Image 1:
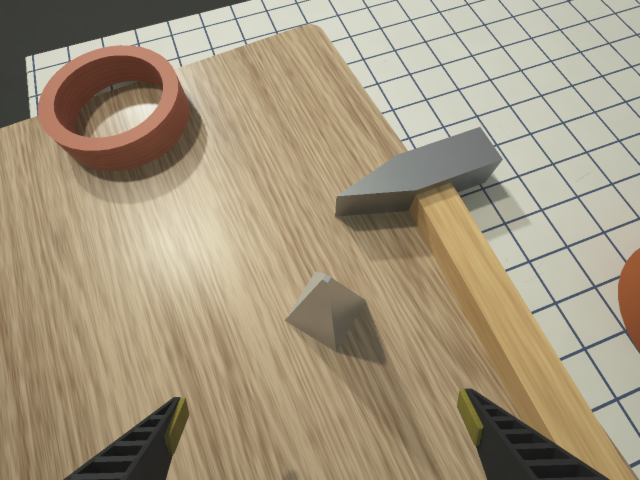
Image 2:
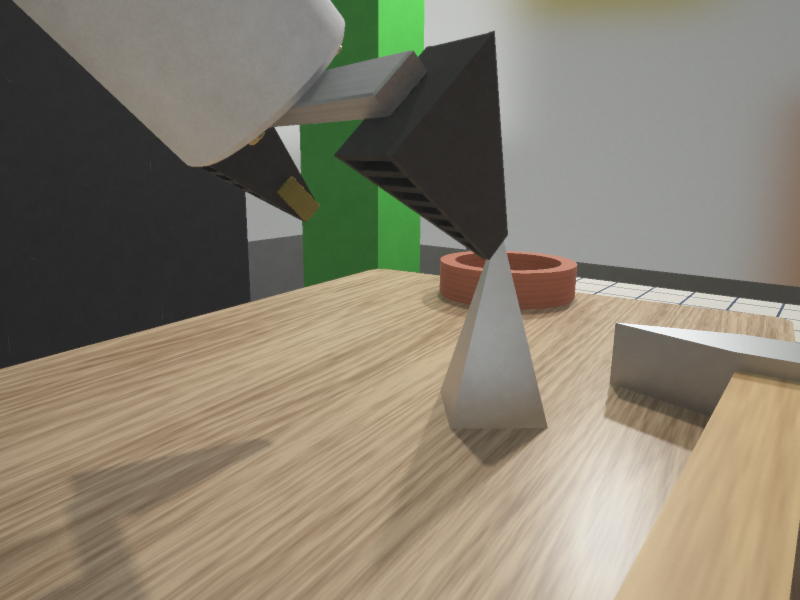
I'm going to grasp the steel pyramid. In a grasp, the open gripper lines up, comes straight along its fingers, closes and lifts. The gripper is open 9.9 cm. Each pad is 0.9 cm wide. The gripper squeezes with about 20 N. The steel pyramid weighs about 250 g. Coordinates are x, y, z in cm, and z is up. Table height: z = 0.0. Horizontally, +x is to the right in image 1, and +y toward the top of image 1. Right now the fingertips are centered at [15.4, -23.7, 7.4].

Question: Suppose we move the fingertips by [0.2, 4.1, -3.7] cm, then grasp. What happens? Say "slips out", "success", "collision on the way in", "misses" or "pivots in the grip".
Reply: slips out

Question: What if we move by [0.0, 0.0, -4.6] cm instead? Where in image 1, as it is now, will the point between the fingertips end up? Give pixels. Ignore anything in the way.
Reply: [323, 398]

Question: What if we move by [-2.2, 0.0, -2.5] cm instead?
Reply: [270, 399]

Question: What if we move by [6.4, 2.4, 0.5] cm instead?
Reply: [490, 332]

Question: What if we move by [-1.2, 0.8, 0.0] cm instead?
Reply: [291, 378]

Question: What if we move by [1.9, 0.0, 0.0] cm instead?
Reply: [373, 401]

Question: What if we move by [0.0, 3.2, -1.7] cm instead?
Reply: [322, 320]

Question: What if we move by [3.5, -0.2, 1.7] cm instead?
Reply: [432, 409]
